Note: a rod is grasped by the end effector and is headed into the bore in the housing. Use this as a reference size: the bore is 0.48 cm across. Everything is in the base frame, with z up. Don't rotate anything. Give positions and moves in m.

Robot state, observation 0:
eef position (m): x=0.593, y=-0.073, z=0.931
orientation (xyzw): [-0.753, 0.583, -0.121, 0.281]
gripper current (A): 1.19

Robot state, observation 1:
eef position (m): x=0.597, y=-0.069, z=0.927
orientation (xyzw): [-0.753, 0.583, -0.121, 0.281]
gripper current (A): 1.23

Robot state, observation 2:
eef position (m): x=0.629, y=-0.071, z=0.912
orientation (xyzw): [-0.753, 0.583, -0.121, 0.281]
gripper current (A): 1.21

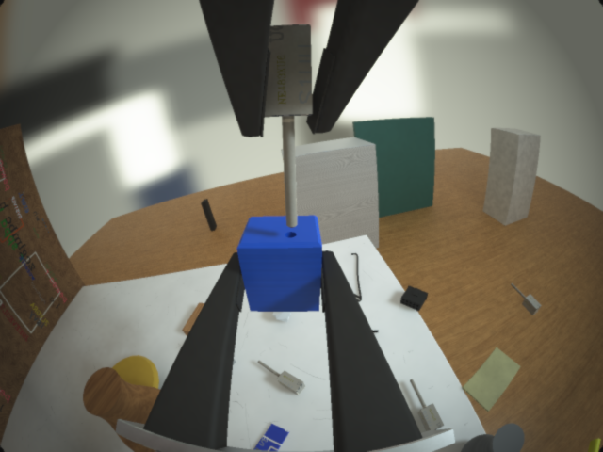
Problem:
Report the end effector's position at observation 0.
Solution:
x=0.593, y=-0.073, z=0.931
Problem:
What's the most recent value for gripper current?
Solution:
1.21 A
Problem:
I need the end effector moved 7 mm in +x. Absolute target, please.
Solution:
x=0.636, y=-0.071, z=0.912
